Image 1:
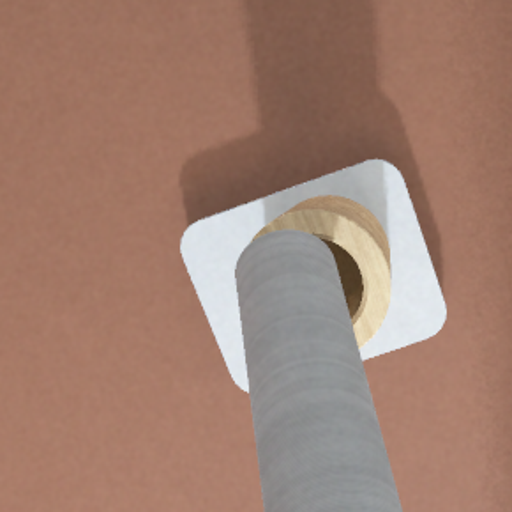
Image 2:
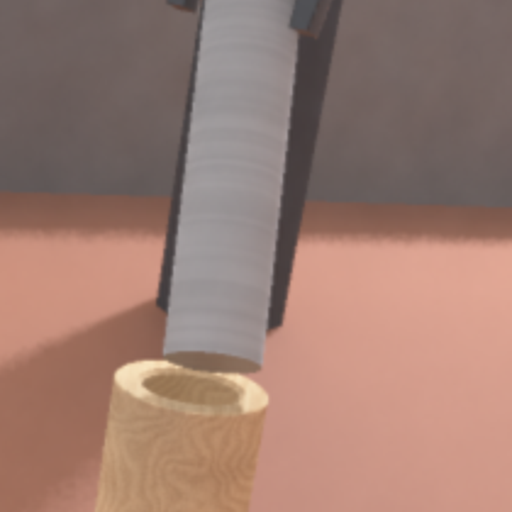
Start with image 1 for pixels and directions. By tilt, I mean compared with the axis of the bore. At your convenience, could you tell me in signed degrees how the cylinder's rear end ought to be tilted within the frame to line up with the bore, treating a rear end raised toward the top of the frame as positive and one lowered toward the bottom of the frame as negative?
+27°

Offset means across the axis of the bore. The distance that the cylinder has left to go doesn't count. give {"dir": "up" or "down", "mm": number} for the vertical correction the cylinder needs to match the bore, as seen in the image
{"dir": "down", "mm": 5.2}

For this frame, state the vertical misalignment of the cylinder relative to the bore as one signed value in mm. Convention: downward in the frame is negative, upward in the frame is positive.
+5.2 mm

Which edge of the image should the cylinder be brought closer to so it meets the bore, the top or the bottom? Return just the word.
bottom

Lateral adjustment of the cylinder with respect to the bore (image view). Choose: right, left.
Right

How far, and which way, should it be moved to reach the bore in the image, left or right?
6.1 mm right

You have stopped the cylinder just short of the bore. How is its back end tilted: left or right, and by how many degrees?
Right, 11°

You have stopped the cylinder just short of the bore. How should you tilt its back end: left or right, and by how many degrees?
Left, 11°

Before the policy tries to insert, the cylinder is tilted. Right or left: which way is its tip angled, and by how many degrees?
Left, 11 degrees
